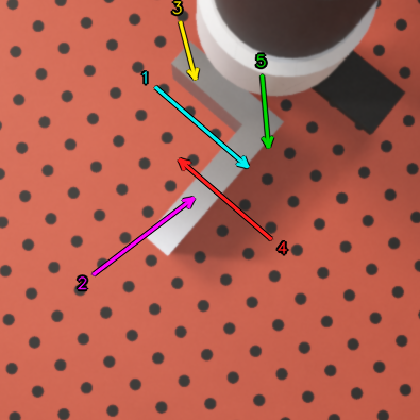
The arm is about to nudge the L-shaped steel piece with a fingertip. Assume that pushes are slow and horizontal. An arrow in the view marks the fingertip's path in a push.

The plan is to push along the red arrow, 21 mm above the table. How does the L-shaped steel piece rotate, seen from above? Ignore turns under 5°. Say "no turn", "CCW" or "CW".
CW
